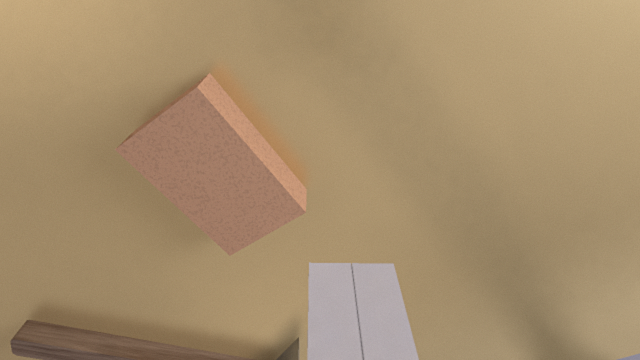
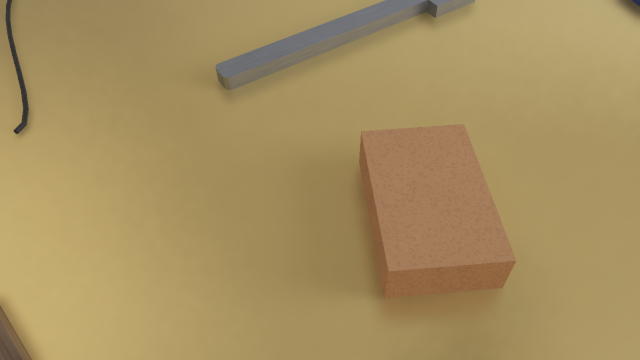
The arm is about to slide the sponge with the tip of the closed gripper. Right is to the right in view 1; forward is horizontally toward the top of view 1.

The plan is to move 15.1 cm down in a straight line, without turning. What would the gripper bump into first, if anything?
The table
